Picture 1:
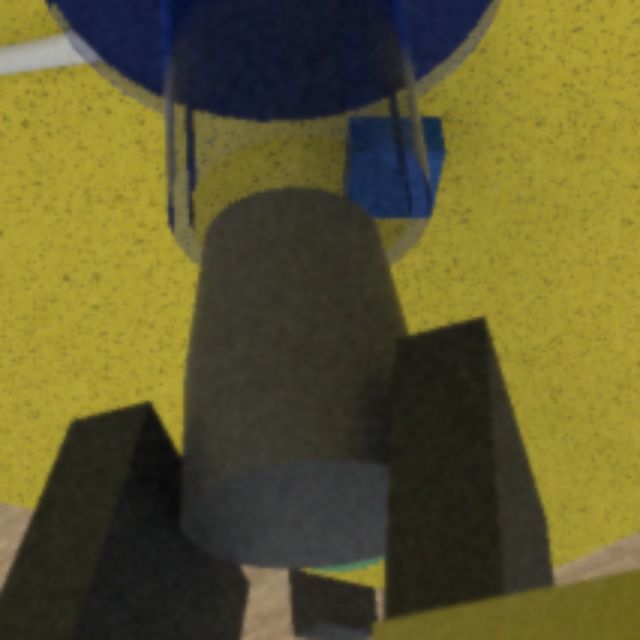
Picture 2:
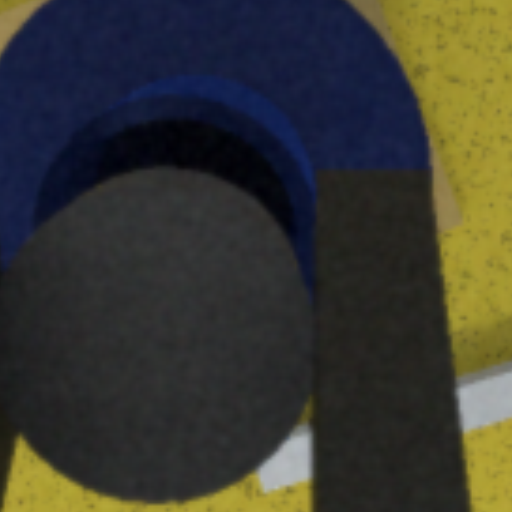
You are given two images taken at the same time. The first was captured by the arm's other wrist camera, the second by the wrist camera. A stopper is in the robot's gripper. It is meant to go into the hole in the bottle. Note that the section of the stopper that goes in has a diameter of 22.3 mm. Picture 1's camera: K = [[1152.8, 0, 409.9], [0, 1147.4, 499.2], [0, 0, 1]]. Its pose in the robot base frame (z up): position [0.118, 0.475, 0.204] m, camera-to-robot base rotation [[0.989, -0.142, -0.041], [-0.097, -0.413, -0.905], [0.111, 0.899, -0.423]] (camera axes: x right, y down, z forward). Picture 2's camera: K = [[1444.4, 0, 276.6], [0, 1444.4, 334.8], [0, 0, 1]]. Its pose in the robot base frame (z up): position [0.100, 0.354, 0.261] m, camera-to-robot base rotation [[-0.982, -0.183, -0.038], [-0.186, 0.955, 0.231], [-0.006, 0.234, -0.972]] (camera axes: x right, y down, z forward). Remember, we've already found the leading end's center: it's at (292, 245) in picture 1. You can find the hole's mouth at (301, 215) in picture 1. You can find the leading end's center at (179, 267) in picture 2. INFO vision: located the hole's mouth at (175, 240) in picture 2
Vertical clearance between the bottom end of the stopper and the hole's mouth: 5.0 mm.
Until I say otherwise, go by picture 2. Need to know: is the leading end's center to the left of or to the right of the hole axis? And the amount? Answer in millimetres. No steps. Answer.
right, 0.7 mm

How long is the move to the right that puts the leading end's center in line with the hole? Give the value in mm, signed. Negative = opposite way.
-0.7

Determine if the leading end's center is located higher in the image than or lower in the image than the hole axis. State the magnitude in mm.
lower, 1.7 mm

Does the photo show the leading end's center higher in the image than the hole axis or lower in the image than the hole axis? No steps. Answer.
lower
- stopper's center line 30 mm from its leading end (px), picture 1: (312, 512)
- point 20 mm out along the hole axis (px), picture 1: (316, 377)
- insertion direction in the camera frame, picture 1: [-0.11, -0.90, 0.42]
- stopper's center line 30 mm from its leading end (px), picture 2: (153, 346)
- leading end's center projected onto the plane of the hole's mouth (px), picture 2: (183, 258)
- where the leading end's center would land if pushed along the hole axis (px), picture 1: (289, 207)
